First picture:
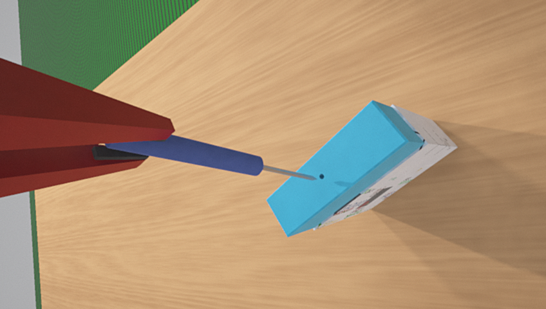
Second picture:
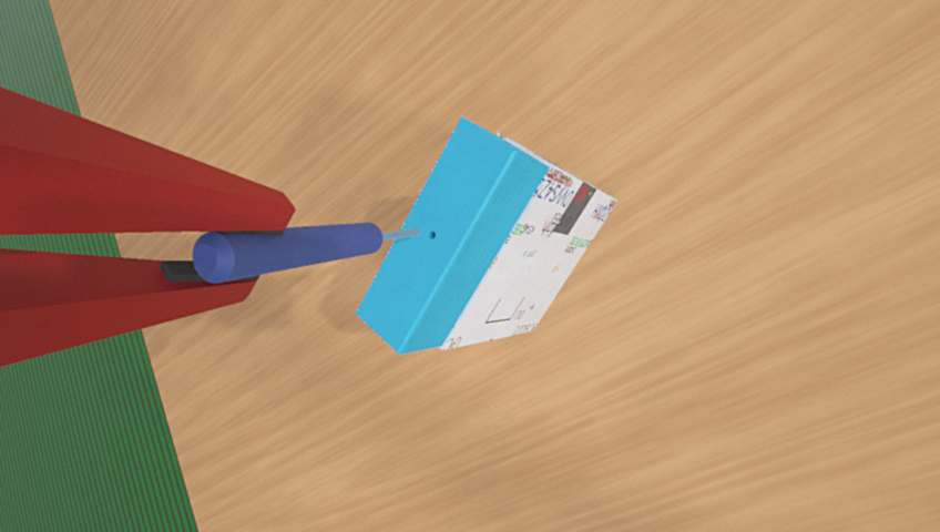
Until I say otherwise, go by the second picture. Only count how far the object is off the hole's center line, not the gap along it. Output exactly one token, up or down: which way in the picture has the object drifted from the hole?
up
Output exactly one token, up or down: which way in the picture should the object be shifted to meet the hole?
down
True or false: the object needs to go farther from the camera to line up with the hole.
False
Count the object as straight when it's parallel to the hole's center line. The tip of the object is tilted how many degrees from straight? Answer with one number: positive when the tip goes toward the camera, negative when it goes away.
-14°
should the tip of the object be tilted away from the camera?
no
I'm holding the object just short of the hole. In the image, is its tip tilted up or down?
Up
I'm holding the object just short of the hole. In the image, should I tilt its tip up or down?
Down
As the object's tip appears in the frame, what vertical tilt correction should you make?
Tip tilted down
